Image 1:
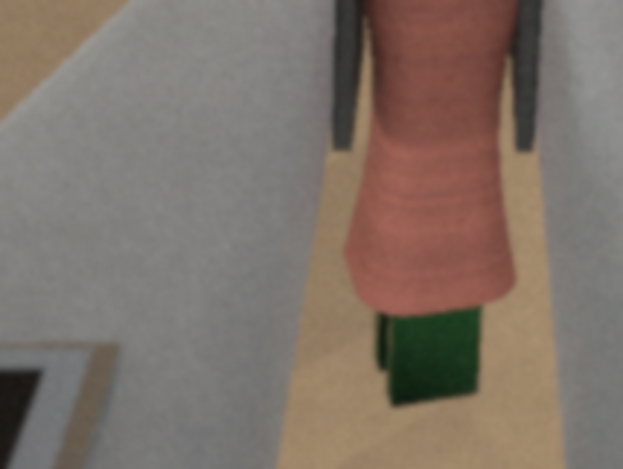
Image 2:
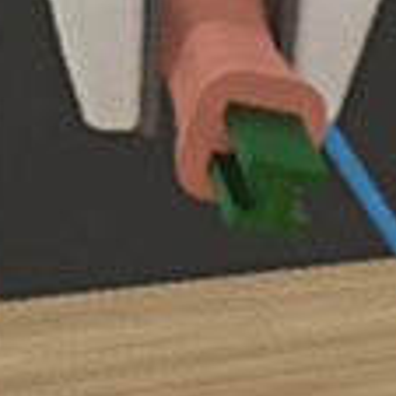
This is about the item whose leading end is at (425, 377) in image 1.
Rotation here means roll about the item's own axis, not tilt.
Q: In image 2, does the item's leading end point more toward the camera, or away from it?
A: toward
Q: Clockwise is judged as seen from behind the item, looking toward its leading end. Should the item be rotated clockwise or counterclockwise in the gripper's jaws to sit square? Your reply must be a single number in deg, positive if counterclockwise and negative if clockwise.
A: -14
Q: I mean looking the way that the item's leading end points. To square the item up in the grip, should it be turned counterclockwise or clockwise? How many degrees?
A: clockwise, 14°
